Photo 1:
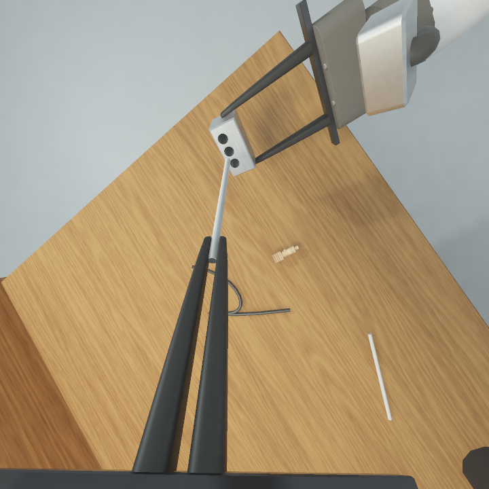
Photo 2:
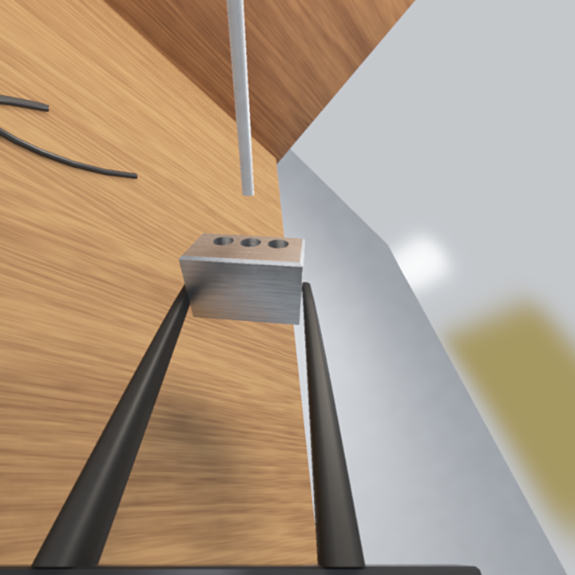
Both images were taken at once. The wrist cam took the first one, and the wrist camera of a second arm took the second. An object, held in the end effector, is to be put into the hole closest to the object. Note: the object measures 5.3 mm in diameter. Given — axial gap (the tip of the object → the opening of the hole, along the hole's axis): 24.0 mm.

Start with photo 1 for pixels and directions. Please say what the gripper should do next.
It's lined up and straight, so push it straight in.

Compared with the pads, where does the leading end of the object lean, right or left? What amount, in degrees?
right, 0.2 degrees

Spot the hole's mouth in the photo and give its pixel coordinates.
(229, 151)

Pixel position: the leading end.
(227, 160)

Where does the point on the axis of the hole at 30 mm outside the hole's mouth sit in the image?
(227, 163)

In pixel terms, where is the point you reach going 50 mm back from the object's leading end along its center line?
(223, 186)

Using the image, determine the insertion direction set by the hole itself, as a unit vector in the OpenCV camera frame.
[0.01, -0.71, 0.70]

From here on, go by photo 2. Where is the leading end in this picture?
(248, 194)

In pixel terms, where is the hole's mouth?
(250, 242)

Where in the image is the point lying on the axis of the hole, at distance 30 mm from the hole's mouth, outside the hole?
(246, 180)

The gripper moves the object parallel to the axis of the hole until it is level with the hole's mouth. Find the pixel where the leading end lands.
(251, 242)

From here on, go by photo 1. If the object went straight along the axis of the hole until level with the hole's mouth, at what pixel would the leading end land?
(229, 150)
